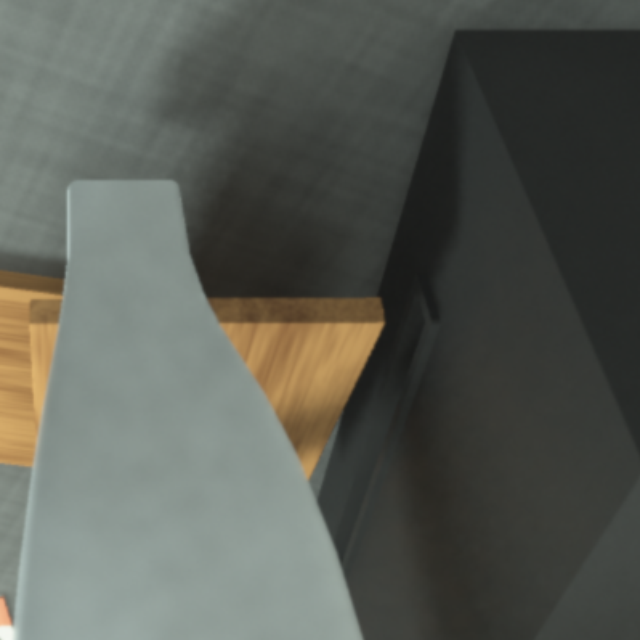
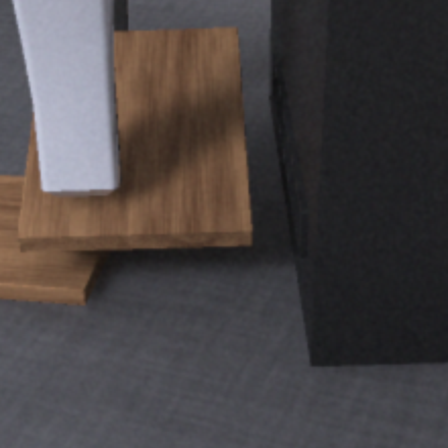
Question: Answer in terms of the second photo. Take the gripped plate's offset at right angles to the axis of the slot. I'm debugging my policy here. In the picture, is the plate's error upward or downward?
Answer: Upward
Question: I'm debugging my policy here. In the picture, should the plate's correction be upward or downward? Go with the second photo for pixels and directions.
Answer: Downward
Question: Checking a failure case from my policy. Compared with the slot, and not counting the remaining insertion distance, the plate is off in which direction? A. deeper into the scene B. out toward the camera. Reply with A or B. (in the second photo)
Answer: A
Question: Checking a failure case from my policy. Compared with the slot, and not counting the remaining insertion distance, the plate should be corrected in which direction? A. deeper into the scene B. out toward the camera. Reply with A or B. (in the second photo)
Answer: B
